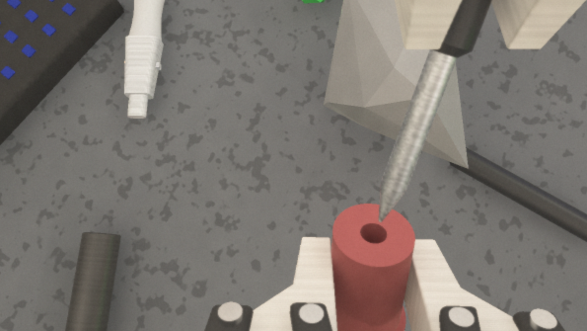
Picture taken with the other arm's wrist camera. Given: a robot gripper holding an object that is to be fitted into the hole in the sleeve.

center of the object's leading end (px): (380, 221)
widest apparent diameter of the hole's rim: 27 px
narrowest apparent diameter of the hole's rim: 20 px
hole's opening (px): (373, 233)
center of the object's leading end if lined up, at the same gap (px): (376, 208)
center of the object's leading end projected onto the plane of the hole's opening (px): (376, 245)
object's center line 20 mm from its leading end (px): (414, 130)
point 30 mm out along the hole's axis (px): (388, 120)

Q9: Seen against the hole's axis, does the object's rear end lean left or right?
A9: right

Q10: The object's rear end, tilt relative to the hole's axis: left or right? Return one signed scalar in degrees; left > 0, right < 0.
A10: -12
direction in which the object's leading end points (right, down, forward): [-0.30, 0.93, 0.20]
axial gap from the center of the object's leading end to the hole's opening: 0.007 m
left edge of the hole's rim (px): (360, 230)

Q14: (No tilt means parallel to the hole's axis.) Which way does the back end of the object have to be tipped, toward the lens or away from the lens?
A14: Toward the lens
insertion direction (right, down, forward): [-0.01, 0.84, 0.54]

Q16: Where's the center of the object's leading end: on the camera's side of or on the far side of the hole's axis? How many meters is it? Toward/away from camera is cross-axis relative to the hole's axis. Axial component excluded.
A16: camera's side, 0.003 m

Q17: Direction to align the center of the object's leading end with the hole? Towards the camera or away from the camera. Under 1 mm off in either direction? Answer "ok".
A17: away
